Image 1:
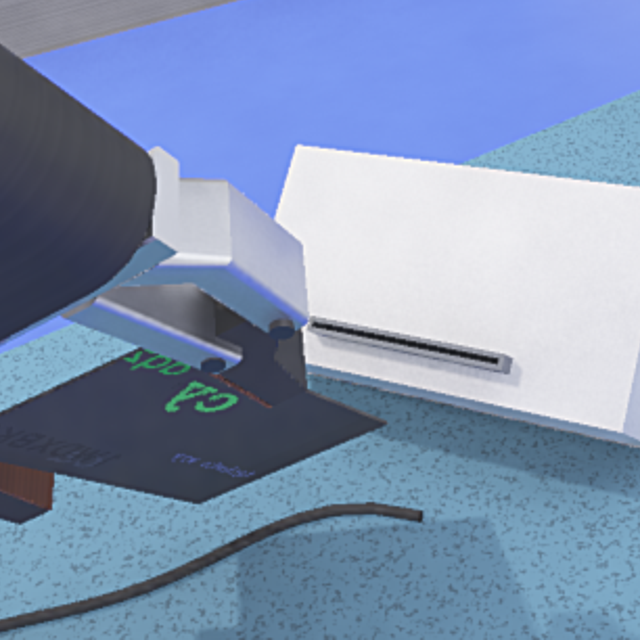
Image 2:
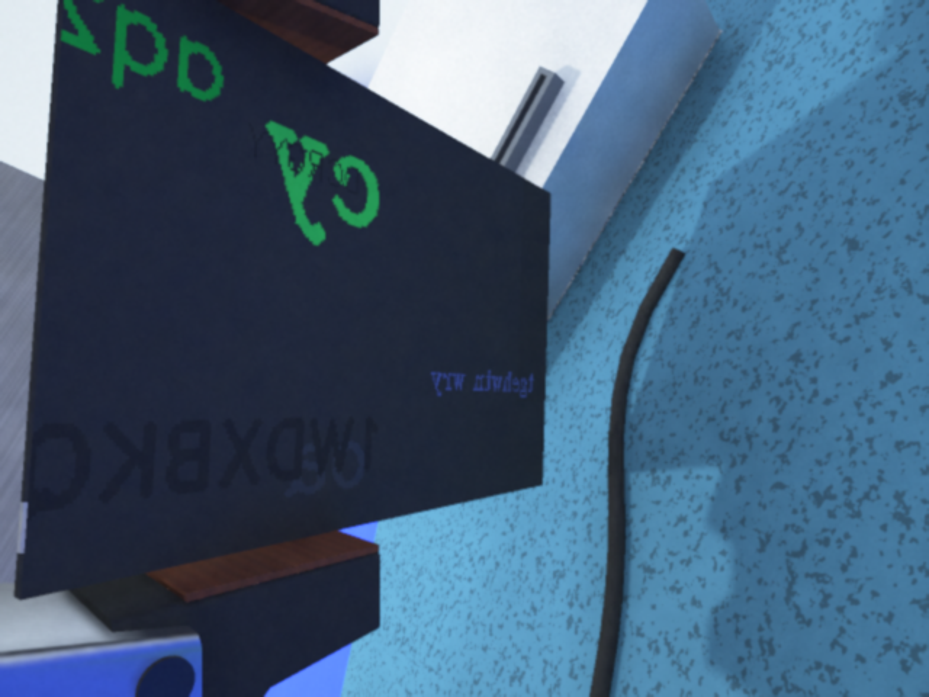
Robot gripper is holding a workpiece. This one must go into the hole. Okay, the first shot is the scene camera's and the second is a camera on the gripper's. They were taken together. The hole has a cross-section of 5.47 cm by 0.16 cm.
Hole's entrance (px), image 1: x=401, y=341
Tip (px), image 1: x=291, y=463
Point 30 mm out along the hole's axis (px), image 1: x=342, y=316
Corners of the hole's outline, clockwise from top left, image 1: x=315, y=321, x=496, y=357, x=495, y=364, x=313, y=327
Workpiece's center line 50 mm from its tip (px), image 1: x=166, y=426
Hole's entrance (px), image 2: x=479, y=194
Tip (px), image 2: x=545, y=337
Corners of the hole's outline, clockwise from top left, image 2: x=539, y=76, x=545, y=79, x=425, y=301, x=420, y=298
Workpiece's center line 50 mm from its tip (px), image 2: x=358, y=304
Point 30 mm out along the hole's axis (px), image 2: x=393, y=153
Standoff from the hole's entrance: 10.1 mm
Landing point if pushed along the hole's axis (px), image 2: x=567, y=340
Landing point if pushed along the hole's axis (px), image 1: x=313, y=468
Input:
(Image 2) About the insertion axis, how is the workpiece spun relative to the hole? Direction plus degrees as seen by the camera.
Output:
CCW 33°
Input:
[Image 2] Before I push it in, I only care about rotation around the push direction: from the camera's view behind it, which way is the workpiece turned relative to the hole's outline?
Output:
Counterclockwise
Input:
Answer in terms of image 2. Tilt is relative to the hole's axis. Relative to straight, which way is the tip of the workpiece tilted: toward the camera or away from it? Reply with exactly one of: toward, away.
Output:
toward
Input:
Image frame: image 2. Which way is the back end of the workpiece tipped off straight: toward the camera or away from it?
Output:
The back end is tipped away from the camera.
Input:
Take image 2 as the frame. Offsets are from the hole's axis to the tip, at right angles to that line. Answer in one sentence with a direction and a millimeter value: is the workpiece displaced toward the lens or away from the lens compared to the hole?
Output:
It is displaced 30.7 mm toward the lens.
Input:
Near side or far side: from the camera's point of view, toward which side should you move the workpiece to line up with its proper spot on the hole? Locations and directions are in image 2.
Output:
Far side
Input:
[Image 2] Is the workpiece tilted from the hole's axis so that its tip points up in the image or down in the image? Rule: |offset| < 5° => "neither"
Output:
neither
